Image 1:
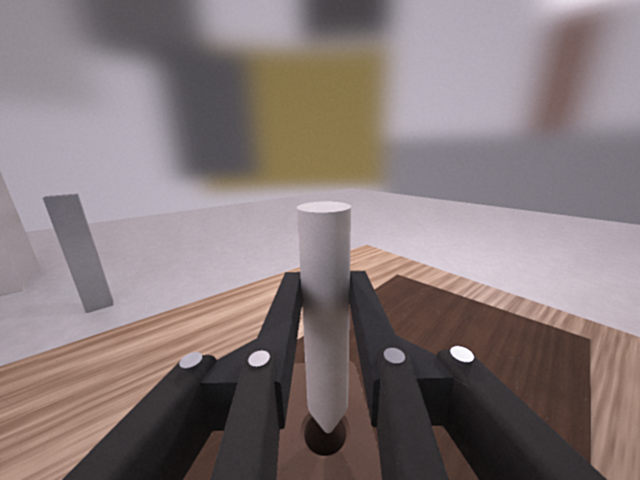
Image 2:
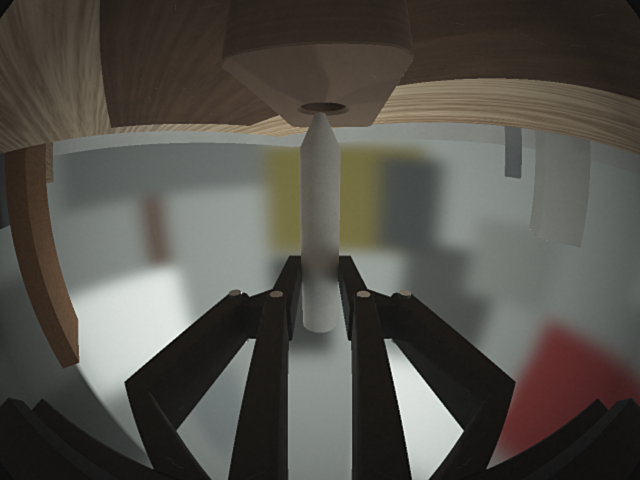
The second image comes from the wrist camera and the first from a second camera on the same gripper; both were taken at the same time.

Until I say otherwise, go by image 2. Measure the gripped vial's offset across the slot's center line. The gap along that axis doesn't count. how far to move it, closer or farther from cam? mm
farther, 1 mm
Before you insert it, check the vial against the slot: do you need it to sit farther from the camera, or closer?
Farther
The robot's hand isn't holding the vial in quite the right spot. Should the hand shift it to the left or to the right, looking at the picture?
It should shift it to the right.
